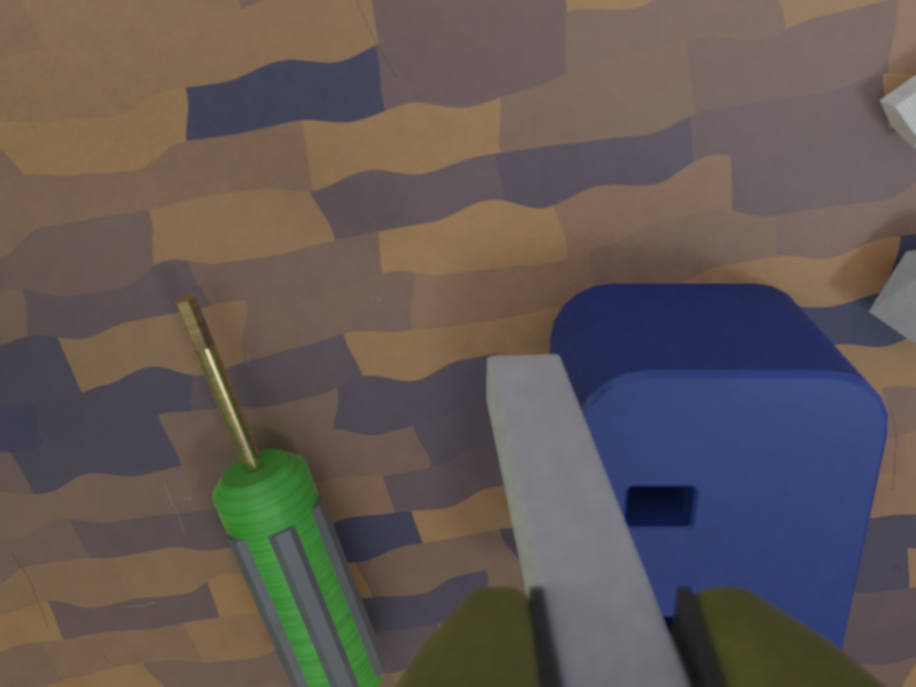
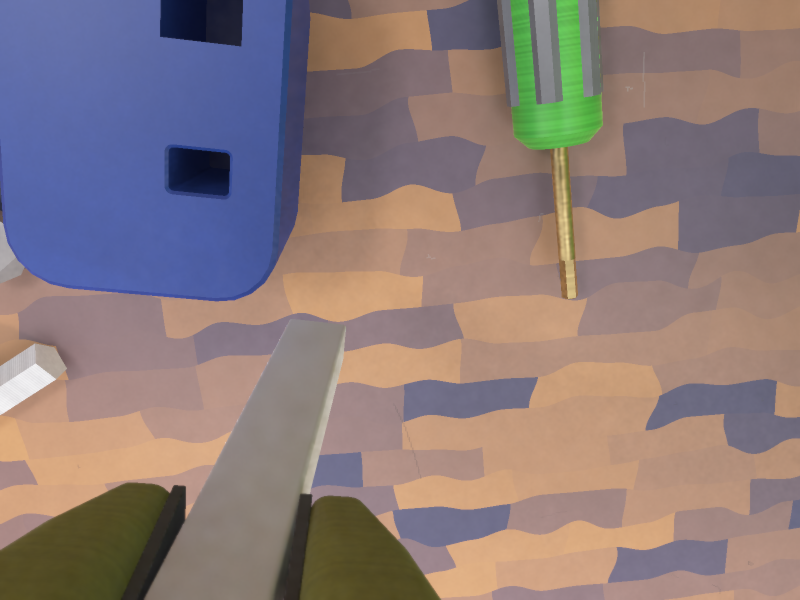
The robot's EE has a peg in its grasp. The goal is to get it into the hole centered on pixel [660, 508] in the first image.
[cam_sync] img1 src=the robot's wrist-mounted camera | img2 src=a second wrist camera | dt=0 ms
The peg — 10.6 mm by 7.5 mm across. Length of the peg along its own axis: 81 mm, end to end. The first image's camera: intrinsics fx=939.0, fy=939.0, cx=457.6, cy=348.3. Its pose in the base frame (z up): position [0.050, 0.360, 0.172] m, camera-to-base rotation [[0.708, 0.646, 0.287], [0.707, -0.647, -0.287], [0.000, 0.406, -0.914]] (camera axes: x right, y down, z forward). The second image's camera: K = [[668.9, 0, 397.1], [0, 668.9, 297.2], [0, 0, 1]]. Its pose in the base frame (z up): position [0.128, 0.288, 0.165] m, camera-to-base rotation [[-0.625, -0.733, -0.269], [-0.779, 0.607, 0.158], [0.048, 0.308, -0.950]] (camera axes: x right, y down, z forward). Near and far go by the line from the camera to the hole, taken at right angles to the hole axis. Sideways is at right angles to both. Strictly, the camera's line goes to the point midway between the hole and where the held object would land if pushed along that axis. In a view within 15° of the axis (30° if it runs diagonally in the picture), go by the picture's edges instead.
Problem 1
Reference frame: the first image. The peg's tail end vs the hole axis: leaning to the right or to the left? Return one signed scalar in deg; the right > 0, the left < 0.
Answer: 4

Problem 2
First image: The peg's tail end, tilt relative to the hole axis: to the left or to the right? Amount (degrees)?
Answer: 4° right

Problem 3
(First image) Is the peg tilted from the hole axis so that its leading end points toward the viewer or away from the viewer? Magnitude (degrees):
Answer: 1° toward

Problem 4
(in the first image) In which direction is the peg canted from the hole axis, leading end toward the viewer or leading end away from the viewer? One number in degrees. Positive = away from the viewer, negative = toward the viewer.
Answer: -1

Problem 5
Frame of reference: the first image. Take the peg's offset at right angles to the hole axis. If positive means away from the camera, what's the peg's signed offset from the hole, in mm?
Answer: -33.4 mm
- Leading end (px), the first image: (522, 378)
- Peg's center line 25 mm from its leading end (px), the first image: (549, 468)
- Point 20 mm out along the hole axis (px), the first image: (686, 585)
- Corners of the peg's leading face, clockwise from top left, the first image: (487, 356), (560, 354), (557, 400), (486, 402)
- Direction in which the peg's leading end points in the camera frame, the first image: [-0.07, -0.41, 0.91]
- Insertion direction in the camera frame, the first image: [0.00, -0.41, 0.91]
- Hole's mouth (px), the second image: (198, 172)
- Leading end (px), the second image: (316, 340)
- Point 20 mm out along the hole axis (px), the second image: (167, 189)
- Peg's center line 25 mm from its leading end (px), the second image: (294, 400)
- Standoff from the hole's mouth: 7.9 mm
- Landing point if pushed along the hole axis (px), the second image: (319, 325)
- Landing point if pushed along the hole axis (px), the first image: (519, 356)
